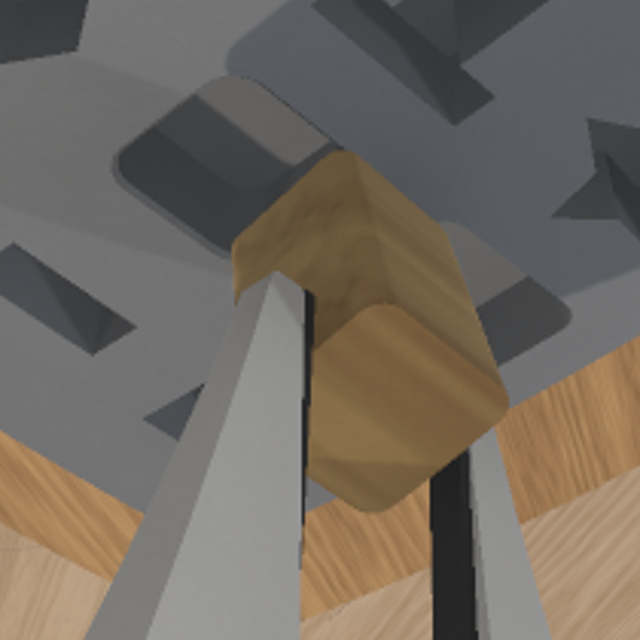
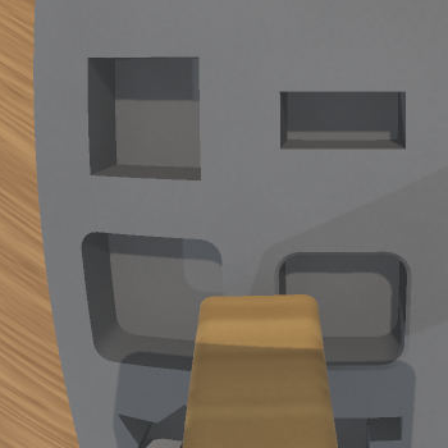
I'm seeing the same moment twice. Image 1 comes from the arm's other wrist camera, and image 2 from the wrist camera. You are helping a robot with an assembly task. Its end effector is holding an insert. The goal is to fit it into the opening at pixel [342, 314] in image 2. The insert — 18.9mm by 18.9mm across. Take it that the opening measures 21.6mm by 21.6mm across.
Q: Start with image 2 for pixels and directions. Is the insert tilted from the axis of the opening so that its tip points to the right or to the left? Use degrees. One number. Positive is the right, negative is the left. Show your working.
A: Tip at (261, 338)
20 mm back along its center line: (262, 431)
If it were straight, that would be at (242, 403)
The difference has a component of 22.8 px to the right
At about 7.35 px/mm, that's 22.8 / 7.35 = 3.1 mm
Its back end leans asin(3.1 / 20) = 9° that way, so its tip points to the left
Answer: -9
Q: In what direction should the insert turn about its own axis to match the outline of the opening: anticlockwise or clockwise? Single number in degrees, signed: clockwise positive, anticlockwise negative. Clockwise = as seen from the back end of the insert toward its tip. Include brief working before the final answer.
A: Across its tip, its midline runs from (205, 338) to (318, 335)
Matched to the opening, that would run from (205, 338) to (318, 335)
So it's rolled about 0°
Answer: 0
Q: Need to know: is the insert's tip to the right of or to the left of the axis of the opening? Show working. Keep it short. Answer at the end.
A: Tip at (261, 338), opening at (342, 314)
Gap along the axis ≈ 3.7 mm
Pushed straight in, it lands at (264, 328)
Its miss has a component of 75.7 px to the left
Scale that way ≈ 5.87 px/mm
Offset = 75.7 / 5.87 = 12.9 mm
Answer: left
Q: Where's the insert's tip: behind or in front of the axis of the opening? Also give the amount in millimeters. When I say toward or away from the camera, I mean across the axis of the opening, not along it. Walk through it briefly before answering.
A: Image 2: tip at (261, 338), opening at (342, 314)
Image 1: tip at (340, 247), opening at (237, 174)
Let g be the gap along the axis, d the offset away from image 2's camera, and s the offset to the right in image 2
s ≈ -12.9 mm
In image 2 it looks 4.2 mm out along the axis: 0.43 g + 0.89 d + 0.14 s = 4.2
In image 1 it looks 6.9 mm out along the axis: 0.68 g - 0.5 d - 0.54 s = 6.9
Solving: g = 3.6 mm, d = 5.0 mm
Answer: behind, 5.0 mm
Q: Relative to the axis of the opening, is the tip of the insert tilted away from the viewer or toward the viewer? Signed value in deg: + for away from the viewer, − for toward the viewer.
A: -15
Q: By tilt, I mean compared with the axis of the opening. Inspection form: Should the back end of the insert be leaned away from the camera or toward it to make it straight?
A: The back end should be leaned 15° toward the camera.
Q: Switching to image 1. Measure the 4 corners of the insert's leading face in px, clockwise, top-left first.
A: (221, 251), (341, 140), (457, 240), (339, 344)
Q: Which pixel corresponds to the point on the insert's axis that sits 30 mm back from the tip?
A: (374, 401)
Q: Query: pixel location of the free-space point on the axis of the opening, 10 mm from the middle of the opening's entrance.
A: (229, 237)
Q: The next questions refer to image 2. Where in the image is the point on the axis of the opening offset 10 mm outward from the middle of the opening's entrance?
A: (343, 341)
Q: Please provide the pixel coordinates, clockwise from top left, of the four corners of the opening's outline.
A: (277, 255), (408, 255), (403, 366), (281, 366)
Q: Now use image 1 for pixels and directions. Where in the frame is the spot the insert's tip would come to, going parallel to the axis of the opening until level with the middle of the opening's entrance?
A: (341, 224)
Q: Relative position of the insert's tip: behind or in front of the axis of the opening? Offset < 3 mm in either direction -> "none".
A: behind
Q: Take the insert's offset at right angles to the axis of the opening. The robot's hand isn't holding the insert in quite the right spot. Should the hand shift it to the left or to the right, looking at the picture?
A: It should shift it to the left.
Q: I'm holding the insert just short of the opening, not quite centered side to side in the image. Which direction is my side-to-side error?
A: Rightward.
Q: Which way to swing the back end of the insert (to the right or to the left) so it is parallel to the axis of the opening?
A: left
